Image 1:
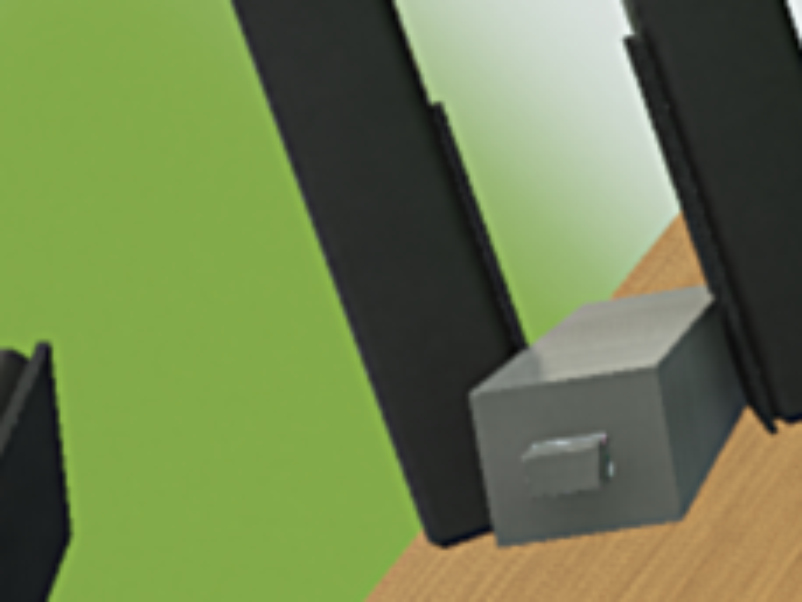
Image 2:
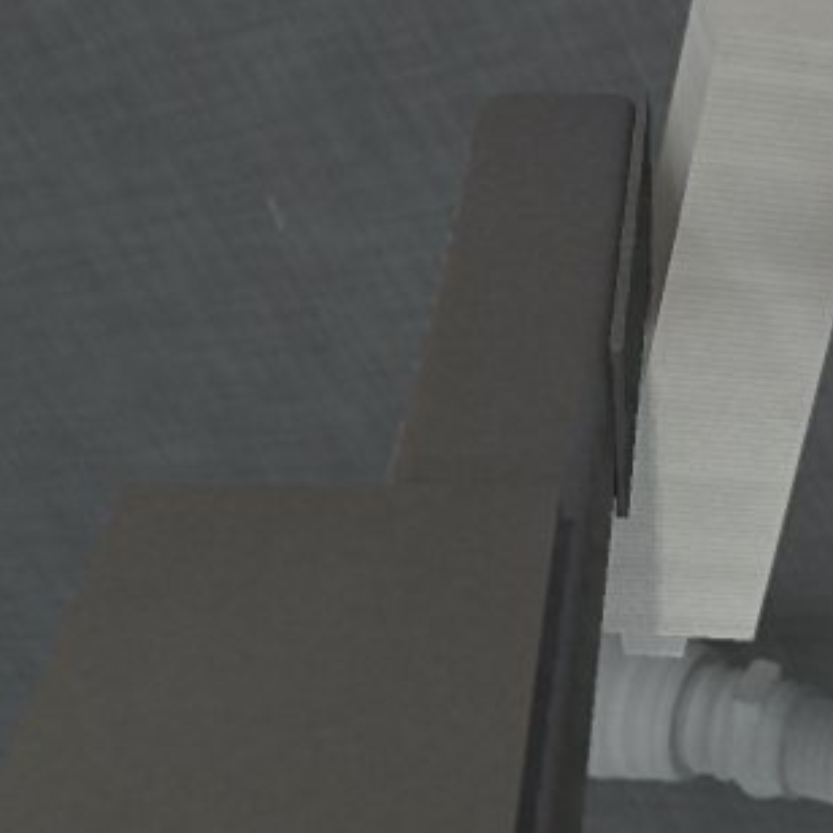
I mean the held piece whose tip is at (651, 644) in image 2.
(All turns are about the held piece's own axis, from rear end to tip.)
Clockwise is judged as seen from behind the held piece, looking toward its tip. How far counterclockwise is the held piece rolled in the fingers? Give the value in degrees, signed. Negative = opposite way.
10
